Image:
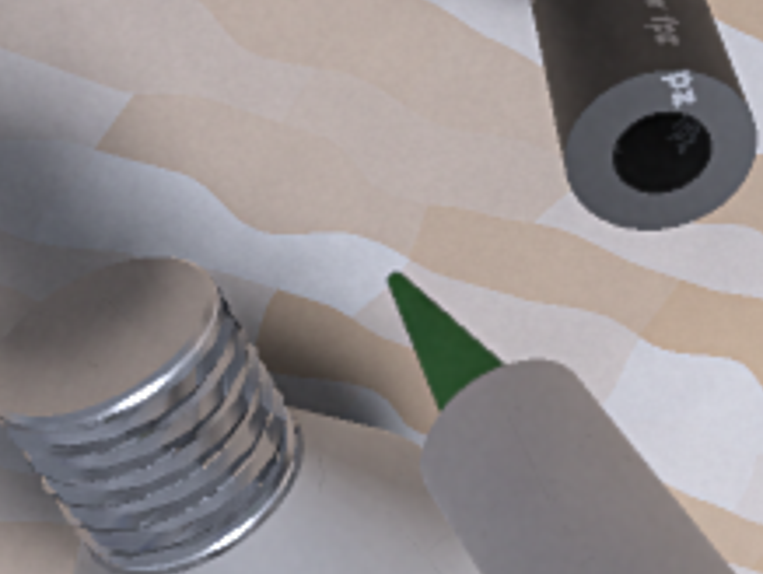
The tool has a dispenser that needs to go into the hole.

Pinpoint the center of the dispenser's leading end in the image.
(394,278)
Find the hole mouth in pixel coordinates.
(662,153)
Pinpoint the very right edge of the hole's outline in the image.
(712,144)
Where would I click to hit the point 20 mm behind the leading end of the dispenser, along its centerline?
(477,394)
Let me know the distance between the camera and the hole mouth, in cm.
15.8 cm
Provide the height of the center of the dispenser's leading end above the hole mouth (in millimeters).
4 mm
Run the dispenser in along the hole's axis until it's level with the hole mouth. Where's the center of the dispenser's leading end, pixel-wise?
(393,254)
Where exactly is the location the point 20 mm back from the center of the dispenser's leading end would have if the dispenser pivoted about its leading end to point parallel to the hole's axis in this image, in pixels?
(400,422)
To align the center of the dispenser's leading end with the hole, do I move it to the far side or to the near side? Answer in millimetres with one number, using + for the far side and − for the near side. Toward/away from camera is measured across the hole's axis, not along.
-7
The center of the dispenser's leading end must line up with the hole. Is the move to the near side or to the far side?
Near side
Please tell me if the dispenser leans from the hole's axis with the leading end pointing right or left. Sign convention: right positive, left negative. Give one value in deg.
-20
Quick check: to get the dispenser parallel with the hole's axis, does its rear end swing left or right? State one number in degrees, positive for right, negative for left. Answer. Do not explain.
-20
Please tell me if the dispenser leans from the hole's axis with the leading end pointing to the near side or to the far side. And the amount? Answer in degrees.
Far side, 1°
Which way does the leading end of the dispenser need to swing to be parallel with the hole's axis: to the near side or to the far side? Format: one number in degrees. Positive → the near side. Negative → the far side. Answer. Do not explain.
+1
